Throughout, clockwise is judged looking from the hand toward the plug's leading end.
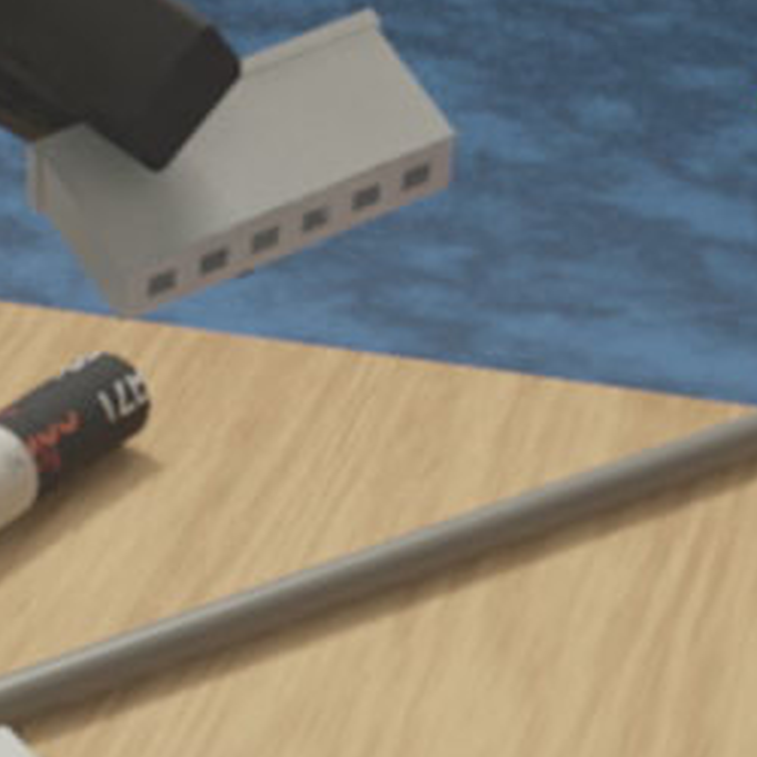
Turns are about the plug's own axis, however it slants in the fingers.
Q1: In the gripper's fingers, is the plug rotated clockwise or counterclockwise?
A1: Counterclockwise

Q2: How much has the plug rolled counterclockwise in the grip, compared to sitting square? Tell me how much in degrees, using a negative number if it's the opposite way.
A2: 24.8
